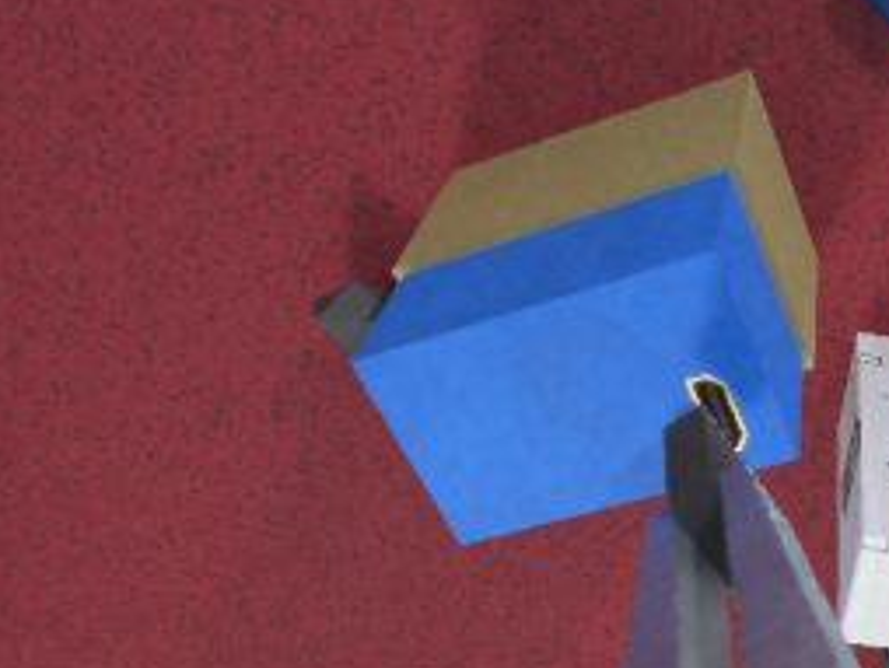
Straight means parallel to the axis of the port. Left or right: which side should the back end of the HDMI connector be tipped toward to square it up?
Left
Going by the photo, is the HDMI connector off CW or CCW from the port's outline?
It's off 12° CCW.
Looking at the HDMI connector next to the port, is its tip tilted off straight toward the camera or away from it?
Its tip is tilted off away from the camera.
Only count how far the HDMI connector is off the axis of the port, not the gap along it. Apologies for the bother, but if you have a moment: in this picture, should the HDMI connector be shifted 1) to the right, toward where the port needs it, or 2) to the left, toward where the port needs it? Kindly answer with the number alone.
1
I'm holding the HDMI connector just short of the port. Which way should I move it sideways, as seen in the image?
Right.
